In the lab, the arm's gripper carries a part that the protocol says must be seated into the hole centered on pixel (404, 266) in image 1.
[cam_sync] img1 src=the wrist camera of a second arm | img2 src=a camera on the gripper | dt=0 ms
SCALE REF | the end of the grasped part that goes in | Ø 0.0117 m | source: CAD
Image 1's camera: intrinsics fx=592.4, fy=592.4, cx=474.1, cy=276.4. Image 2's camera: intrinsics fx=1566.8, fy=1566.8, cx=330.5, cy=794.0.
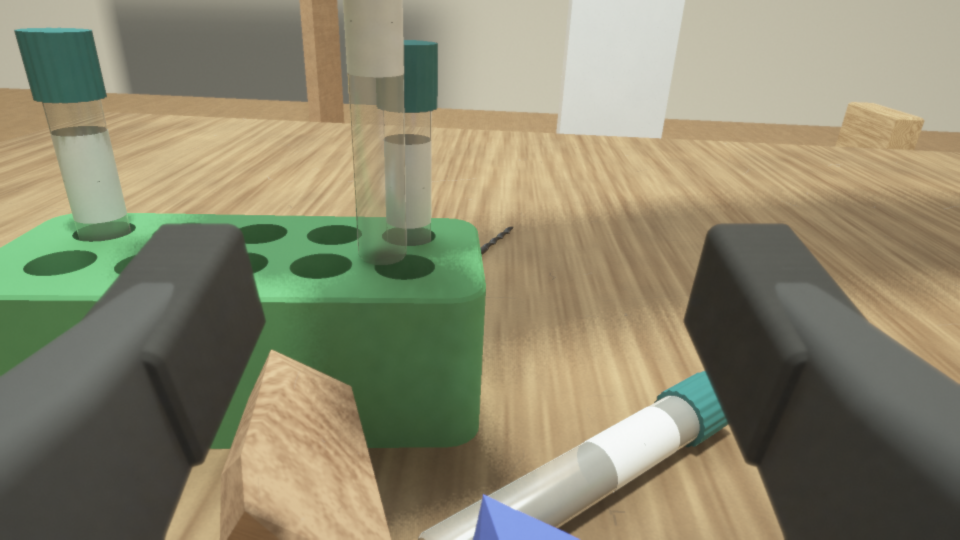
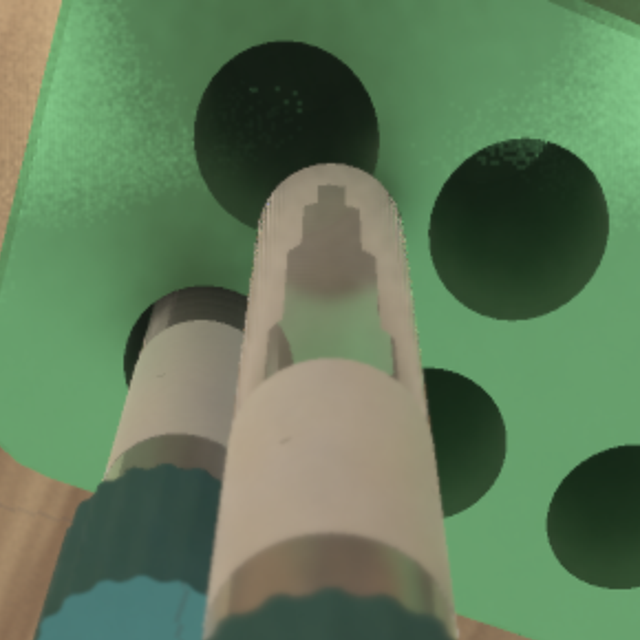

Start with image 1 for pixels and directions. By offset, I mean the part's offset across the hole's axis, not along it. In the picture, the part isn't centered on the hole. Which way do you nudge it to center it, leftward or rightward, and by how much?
Rightward, 5 mm

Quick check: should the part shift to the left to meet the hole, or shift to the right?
It should shift to the right.

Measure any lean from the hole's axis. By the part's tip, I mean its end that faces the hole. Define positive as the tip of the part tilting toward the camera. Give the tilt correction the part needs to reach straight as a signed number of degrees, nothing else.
2

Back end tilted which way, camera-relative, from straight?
Toward the camera.

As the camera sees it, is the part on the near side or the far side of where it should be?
the far side

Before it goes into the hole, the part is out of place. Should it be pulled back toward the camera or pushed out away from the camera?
Pulled back

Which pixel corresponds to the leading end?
[382, 255]

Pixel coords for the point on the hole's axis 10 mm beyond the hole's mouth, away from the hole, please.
[404, 226]

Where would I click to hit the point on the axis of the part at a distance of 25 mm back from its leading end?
[378, 155]

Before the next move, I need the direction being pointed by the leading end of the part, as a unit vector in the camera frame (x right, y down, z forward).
[-0.04, 0.89, 0.46]

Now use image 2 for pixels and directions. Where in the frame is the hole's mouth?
[286, 141]

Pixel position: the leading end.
[330, 237]

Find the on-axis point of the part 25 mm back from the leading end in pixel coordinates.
[330, 348]

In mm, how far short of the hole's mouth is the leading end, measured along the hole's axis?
0 mm

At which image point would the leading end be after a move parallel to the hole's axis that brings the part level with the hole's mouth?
[330, 236]

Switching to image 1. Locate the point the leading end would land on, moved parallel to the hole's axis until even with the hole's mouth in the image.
[382, 256]

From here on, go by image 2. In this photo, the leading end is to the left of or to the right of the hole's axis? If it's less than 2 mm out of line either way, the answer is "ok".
Right

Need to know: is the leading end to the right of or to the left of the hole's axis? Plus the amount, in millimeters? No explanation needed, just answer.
4 mm right
